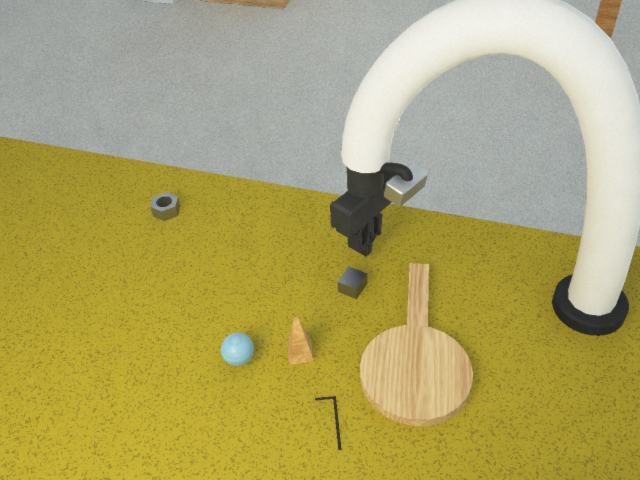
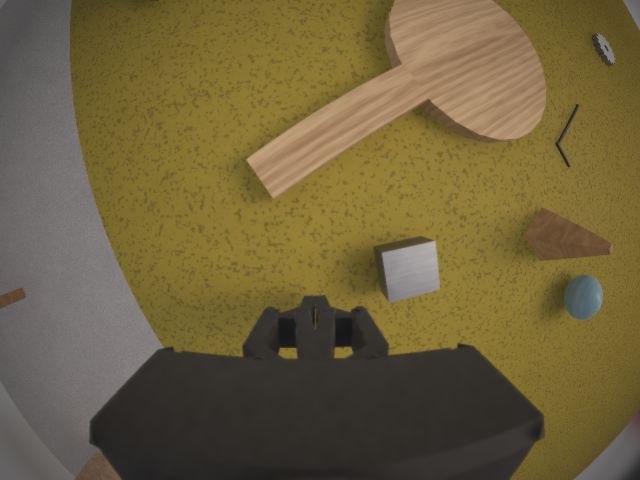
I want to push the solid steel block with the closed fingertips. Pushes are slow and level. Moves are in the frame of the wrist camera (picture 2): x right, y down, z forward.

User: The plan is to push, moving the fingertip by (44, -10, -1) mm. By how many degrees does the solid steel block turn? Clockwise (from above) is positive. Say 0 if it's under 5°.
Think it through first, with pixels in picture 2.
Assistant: The push goes from (315, 308) to (392, 289).
In picture 2, it goes mostly right.
The center of mass is at (406, 267).
The push's line passes below the center of mass.
Pushing right, below the center of mass, turns it counterclockwise.
Answer: -12
